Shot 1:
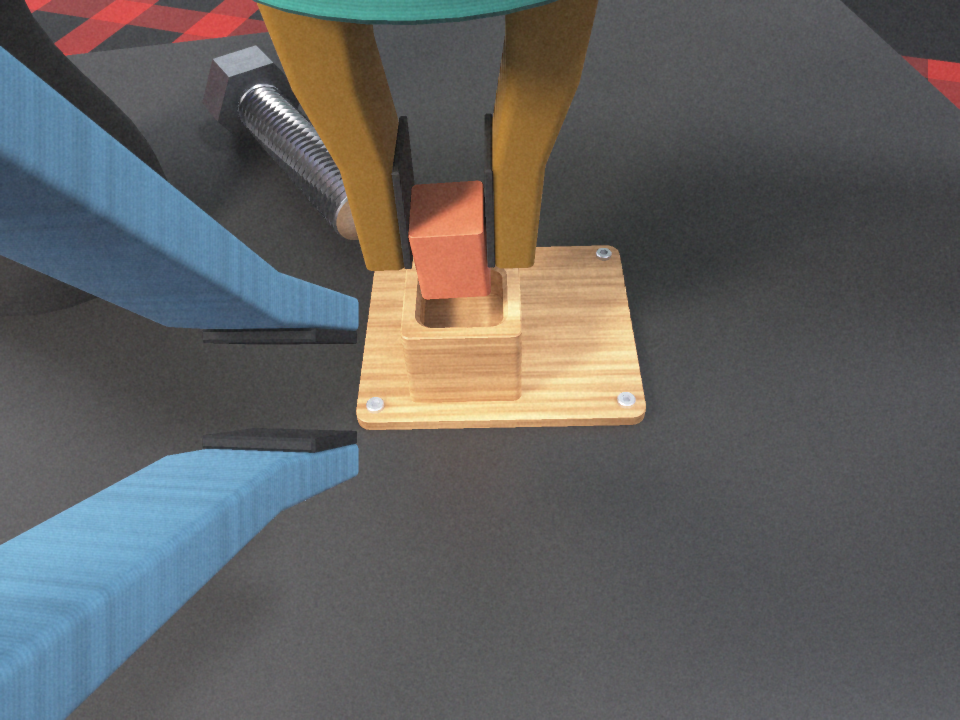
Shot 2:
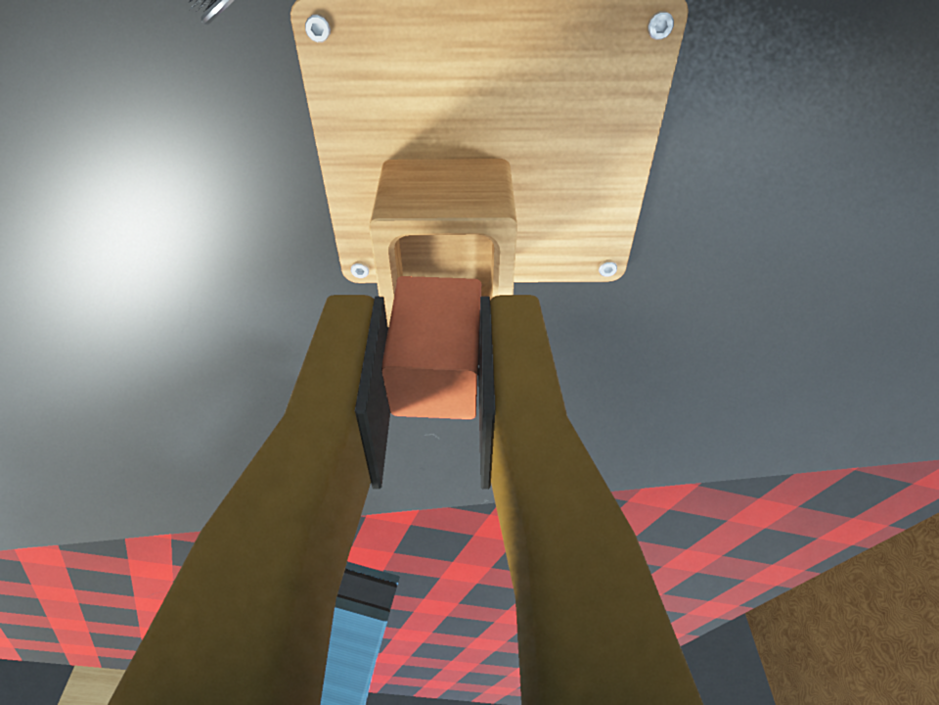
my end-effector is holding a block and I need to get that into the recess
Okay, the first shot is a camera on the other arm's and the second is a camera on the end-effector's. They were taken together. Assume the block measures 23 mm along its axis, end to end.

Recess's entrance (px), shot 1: (461, 294)
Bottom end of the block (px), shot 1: (456, 271)
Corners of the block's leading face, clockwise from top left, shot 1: (424, 248), (490, 244), (491, 296), (422, 300)
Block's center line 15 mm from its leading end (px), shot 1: (450, 232)
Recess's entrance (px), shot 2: (445, 278)
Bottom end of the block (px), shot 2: (440, 305)
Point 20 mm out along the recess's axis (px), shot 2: (442, 339)
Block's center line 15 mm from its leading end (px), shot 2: (434, 359)
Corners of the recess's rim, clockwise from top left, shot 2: (392, 238), (495, 237), (492, 314), (401, 315)
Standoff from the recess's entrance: 8.8 mm
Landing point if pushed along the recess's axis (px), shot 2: (441, 280)
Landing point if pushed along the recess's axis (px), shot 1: (458, 295)

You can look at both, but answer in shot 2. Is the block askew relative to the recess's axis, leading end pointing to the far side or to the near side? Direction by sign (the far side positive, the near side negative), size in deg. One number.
-7.6

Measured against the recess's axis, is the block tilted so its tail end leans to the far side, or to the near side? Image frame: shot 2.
Far side

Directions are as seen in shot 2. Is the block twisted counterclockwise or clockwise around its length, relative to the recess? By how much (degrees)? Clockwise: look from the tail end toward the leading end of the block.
0.4 degrees clockwise

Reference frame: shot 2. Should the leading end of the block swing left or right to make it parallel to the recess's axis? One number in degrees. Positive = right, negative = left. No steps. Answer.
-2.6

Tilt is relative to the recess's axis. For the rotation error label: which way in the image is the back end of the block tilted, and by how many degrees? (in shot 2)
Left, 2.6°

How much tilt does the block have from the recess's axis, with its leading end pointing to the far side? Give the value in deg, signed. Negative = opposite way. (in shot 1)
7.2
